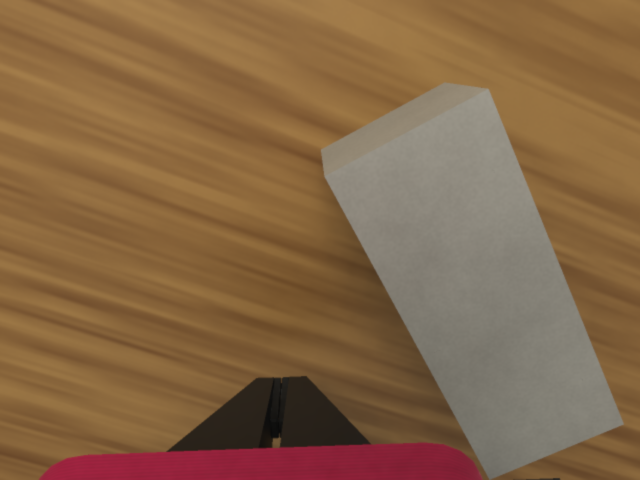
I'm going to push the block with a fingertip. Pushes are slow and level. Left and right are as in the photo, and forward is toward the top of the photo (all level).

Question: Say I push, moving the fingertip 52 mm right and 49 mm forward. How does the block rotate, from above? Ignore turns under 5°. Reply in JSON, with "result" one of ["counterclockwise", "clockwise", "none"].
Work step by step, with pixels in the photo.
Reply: The push goes from (282, 385) to (498, 209).
In the photo, it goes mostly right.
The center of mass is at (467, 282). Projected to the push's height, it's at (462, 275).
The push's line passes above the center of mass.
Pushing right, above the center of mass, turns it clockwise.
Answer: {"result": "clockwise"}
